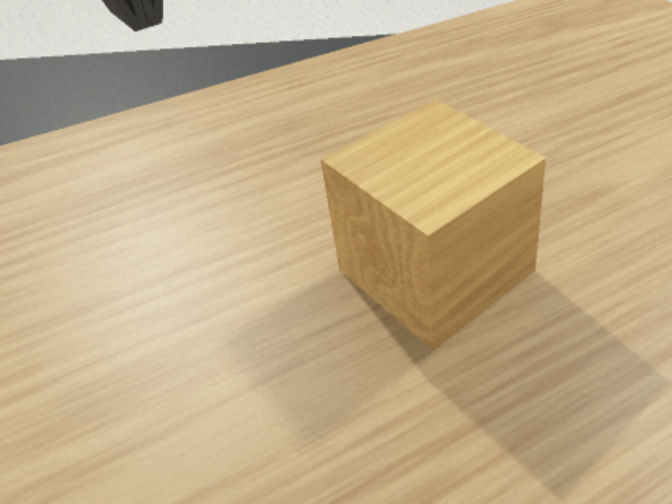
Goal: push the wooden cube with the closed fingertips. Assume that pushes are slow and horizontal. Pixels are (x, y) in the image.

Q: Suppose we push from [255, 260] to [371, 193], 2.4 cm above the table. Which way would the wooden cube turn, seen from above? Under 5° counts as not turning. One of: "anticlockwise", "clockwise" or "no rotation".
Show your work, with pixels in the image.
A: In the image, it goes mostly right.
The center of mass is at [434, 218].
The push's line passes above the center of mass.
Pushing right, above the center of mass, turns it clockwise.
Answer: clockwise
